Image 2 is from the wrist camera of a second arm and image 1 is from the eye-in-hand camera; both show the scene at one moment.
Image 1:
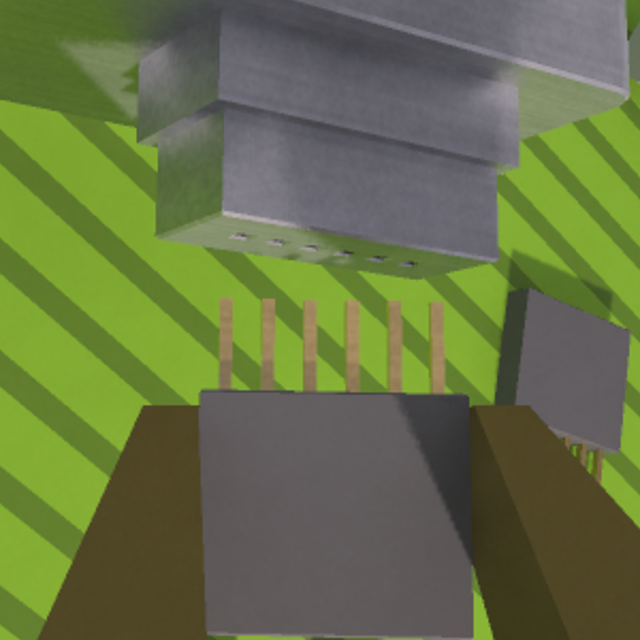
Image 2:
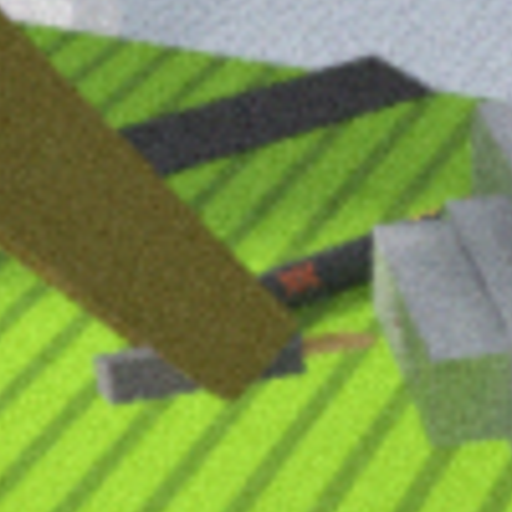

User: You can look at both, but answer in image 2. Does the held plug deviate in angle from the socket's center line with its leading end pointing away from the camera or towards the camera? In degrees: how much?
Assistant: Away, 1°

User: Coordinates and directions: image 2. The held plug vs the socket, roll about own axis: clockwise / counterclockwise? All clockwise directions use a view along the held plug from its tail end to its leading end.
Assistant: Counterclockwise

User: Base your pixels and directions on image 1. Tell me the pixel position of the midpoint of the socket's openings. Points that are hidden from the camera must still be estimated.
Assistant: (330,251)

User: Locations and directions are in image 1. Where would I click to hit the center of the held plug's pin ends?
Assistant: (330,300)

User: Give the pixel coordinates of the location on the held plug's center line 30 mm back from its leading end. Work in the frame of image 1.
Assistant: (331,554)

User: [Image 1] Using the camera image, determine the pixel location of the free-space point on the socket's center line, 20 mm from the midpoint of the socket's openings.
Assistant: (329,415)

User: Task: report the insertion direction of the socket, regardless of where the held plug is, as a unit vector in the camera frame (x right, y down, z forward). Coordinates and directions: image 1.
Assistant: [0.03, -0.98, 0.19]

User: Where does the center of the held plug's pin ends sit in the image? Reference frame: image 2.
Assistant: (360,337)

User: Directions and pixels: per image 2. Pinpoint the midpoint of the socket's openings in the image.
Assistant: (400,333)

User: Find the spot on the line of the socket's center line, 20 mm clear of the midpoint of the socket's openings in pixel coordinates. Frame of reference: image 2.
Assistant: (269,349)

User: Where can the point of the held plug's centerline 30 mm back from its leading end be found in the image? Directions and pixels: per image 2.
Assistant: (163,369)

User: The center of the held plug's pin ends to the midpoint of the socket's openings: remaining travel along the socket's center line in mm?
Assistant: 6.2 mm

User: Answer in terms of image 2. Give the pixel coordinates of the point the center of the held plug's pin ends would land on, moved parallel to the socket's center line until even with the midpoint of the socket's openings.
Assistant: (400,332)

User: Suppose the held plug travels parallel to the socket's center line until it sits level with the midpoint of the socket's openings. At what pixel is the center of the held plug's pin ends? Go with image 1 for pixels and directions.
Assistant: (331,251)
